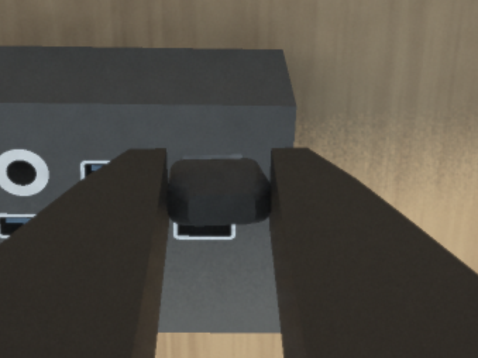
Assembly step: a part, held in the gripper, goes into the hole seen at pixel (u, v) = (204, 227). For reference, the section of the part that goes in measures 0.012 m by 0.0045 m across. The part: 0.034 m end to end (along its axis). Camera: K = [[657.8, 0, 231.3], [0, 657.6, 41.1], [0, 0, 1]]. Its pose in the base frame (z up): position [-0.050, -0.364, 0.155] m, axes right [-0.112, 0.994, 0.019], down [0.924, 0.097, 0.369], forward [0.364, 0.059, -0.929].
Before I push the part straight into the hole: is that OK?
Not yet. Tilt the part's rear end 2.4° left and 21.8° farther from the camera, pivoting on its leading end. Move the part 1 mm left and 24 mm farther from the camera. Then guide it straight in.
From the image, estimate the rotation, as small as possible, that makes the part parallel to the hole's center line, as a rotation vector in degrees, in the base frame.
[1, 22, 0]
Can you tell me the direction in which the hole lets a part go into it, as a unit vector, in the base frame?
[0.00, 0.00, -1.00]
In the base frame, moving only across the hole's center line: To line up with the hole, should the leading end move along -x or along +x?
+x
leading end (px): (212, 166)
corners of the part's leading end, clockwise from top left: (181, 155), (242, 154), (242, 177), (181, 178)
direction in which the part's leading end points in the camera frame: [-0.07, 0.00, 1.00]
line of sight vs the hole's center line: 37.4°
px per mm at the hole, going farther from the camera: 3.6
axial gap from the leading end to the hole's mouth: 12 mm
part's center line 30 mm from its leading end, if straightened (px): (210, 272)
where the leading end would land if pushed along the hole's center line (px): (212, 135)
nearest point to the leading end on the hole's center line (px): (203, 263)
